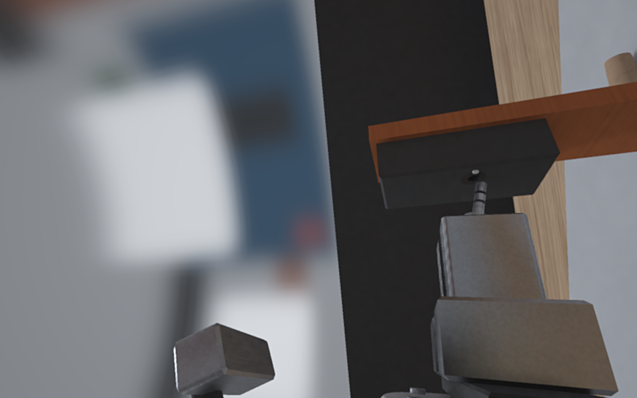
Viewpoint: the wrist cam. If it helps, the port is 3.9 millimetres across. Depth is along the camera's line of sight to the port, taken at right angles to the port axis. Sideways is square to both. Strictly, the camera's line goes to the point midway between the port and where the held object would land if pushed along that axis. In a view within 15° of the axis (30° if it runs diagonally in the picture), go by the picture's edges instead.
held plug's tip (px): (481,182)
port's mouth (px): (473,178)
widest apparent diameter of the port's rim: 12 px
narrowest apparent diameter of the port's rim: 5 px
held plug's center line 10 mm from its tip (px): (478,207)
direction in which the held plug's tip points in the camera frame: [0.30, -0.87, 0.39]
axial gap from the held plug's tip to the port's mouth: 2.0 mm
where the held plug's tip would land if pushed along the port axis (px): (480,178)
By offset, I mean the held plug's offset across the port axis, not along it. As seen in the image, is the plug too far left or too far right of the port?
Too far right
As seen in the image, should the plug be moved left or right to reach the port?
Left
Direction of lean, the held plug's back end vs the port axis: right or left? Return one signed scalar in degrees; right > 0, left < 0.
-16
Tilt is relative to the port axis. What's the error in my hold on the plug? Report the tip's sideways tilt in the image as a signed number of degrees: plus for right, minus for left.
16°
